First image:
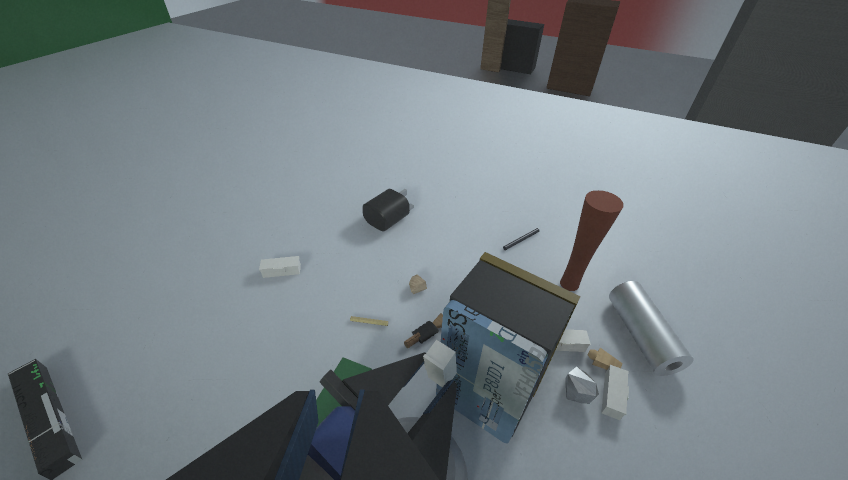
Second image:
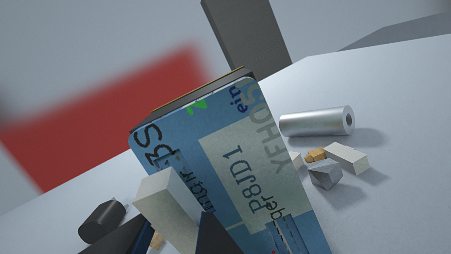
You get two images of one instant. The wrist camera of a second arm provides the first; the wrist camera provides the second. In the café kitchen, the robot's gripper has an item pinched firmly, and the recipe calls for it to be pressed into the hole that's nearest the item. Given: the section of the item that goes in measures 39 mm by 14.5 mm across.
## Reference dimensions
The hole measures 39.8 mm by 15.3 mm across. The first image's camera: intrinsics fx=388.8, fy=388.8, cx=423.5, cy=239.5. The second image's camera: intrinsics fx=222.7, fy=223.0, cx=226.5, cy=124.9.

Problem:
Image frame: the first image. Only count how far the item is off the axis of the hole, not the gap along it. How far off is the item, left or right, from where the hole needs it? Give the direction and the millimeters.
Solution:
1.1 mm left
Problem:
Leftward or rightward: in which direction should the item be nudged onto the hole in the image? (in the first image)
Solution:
Rightward
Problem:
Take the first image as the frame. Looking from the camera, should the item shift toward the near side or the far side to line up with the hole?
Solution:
Near side
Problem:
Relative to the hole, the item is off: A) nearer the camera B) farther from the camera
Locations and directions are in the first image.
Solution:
B
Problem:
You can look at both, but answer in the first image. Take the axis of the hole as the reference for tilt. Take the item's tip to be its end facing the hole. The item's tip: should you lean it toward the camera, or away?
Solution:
away
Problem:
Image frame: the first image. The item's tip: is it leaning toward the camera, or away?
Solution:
toward
